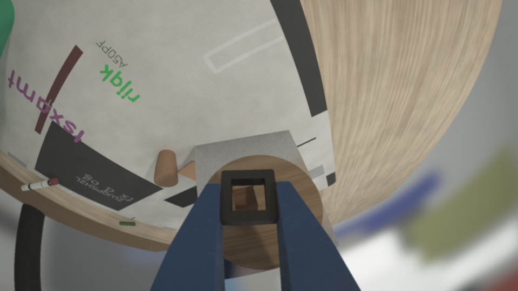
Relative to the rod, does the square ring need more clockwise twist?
No.
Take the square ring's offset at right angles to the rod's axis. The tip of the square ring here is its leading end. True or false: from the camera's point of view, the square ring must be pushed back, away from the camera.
True
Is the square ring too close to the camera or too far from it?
Too close
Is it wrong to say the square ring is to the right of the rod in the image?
No
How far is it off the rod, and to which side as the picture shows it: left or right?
2 mm to the right
